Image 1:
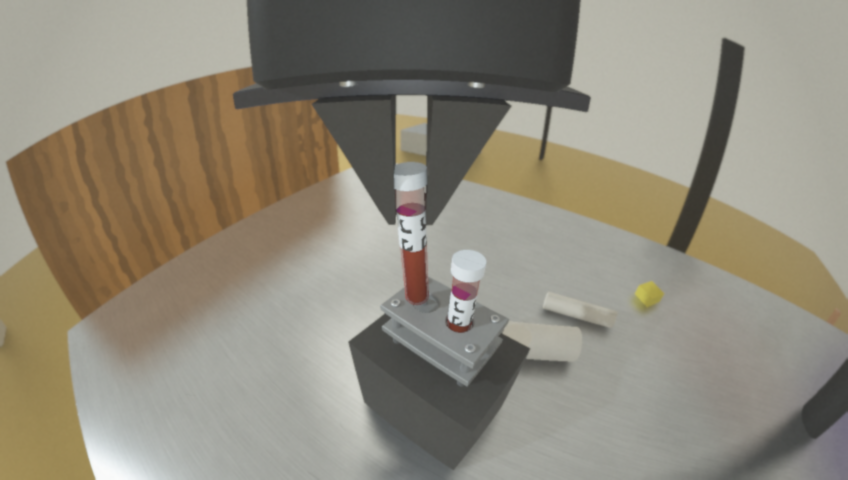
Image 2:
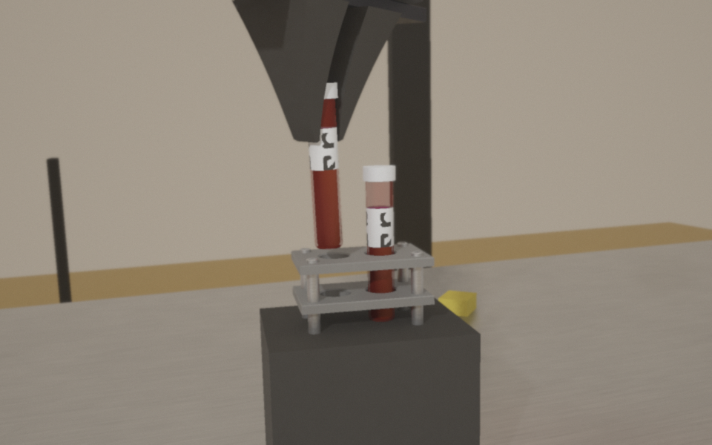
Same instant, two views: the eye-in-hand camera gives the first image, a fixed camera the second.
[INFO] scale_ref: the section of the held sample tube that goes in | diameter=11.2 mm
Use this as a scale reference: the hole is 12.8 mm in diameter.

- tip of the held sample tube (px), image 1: (417, 297)
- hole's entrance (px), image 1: (426, 302)
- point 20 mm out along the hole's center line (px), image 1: (428, 271)
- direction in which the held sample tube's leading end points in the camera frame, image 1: [0.05, 0.82, 0.58]
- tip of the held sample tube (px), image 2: (329, 246)
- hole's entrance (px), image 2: (334, 255)
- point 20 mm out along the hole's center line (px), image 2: (333, 207)
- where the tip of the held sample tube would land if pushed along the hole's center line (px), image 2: (329, 257)
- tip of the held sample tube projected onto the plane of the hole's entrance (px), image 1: (417, 304)
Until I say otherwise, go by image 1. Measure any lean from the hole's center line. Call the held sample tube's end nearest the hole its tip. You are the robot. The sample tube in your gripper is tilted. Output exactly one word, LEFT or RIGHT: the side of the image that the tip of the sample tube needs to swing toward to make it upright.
LEFT
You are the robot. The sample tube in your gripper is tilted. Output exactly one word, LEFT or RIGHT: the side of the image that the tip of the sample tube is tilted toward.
RIGHT
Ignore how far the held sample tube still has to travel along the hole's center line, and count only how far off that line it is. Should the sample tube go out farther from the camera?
Yes
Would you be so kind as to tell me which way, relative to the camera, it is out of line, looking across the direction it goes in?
Toward the camera
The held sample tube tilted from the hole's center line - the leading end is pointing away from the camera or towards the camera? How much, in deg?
1° away
